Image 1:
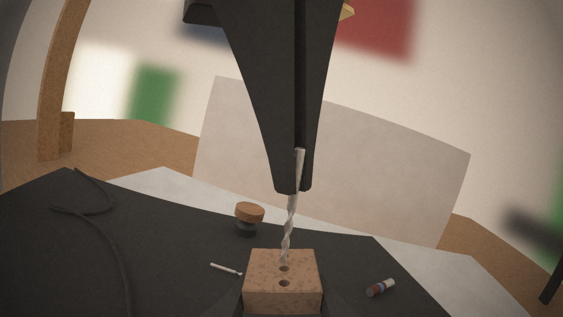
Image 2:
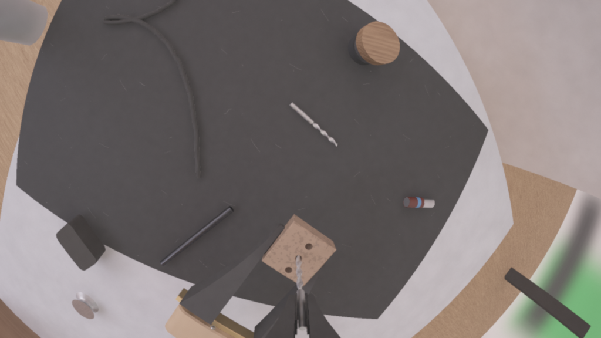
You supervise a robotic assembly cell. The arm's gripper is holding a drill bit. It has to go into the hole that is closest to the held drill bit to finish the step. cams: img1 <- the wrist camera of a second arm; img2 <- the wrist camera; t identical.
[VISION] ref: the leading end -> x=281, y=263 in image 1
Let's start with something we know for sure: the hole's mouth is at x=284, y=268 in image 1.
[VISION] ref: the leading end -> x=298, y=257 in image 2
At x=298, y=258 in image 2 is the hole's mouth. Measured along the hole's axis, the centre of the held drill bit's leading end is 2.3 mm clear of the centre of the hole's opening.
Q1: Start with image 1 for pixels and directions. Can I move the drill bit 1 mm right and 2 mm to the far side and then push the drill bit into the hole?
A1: No. That move goes the wrong way. Swing the drill bit's tail end 7 degrees left and 7 degrees to the far side, pivoting on its leading end. Shift the drill bit 1 mm right and 2 mm to the near side. Then push it straight in.
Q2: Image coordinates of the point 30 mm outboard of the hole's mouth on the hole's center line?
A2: x=285, y=221
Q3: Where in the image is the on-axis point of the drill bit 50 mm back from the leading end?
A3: x=295, y=182
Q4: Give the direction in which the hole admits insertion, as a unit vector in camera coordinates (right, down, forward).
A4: [0.00, 0.99, 0.16]
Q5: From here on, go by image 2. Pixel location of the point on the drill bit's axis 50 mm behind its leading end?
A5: x=301, y=306
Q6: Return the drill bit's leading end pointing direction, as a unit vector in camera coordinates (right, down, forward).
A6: [-0.03, -0.27, 0.96]
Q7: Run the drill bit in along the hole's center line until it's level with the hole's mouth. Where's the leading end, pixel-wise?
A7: x=298, y=256
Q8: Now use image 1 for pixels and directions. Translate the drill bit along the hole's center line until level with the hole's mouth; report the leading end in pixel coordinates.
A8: x=281, y=266
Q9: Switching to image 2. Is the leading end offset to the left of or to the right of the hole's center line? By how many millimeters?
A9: 0 mm
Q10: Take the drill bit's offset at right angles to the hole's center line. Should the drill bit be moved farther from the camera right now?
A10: Yes
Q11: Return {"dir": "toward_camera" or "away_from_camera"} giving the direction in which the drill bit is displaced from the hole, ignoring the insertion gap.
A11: {"dir": "toward_camera"}
